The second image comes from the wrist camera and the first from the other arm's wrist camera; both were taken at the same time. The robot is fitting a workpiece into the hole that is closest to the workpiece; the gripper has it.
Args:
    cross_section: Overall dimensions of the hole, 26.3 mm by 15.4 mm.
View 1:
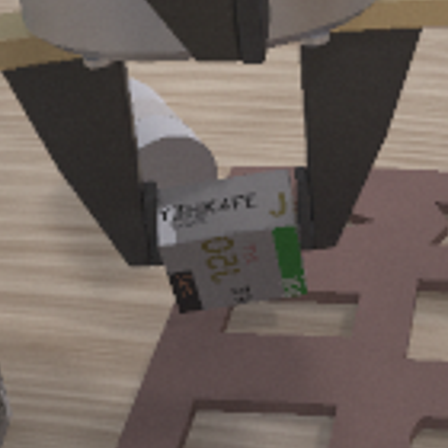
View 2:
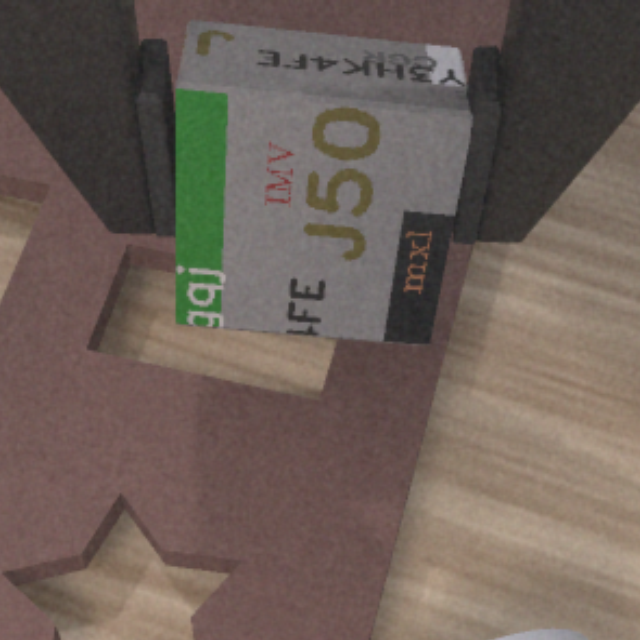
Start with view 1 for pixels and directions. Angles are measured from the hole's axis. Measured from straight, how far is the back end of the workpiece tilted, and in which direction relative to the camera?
17.9°, toward the camera
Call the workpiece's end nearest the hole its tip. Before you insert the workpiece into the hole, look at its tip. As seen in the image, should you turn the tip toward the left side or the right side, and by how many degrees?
The left side, 4.2 degrees
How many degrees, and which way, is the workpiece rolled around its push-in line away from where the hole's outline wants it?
13.0° counterclockwise.
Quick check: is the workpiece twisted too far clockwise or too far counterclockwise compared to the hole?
counterclockwise
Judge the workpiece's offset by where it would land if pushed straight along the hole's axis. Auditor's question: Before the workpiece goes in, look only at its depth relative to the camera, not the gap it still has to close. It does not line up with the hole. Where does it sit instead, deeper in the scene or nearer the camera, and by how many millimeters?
Deeper in the scene, 3.8 mm
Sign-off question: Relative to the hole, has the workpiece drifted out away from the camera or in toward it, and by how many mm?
Out away from the camera, 3.8 mm
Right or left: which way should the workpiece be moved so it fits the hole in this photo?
right
